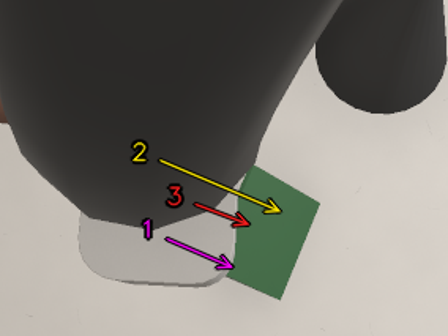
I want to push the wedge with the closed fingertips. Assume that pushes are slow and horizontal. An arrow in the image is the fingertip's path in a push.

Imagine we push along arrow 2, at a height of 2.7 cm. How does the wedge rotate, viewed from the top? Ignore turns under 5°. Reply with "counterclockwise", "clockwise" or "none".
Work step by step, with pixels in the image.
The push goes from (160, 160) to (278, 210).
In the image, it goes mostly right.
The center of mass is at (255, 229).
The push's line passes above the center of mass.
Pushing right, above the center of mass, turns it clockwise.
Answer: clockwise
